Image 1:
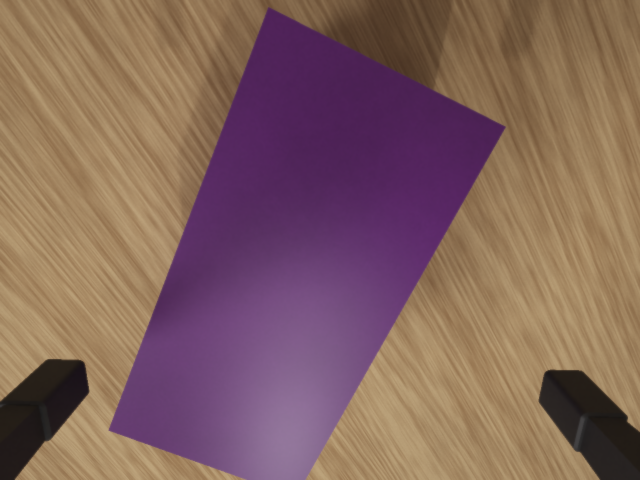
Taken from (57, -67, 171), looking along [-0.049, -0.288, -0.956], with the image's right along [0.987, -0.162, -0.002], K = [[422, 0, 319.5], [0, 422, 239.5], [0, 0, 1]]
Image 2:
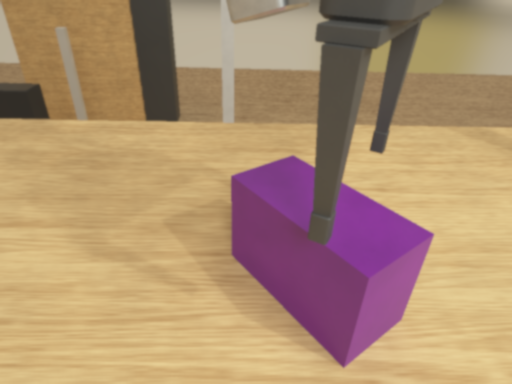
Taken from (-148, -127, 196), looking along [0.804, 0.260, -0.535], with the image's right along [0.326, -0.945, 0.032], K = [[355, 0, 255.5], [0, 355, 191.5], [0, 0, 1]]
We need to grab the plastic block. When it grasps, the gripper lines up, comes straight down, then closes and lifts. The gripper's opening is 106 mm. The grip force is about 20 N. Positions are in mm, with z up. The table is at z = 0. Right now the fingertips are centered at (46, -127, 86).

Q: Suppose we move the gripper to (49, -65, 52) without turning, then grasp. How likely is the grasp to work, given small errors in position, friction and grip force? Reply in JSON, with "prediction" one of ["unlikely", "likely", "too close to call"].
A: {"prediction": "too close to call"}

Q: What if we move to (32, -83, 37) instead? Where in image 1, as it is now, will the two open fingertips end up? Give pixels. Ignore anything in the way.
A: (83, 171) and (417, 179)

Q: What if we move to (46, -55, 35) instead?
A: (102, 71) and (452, 80)
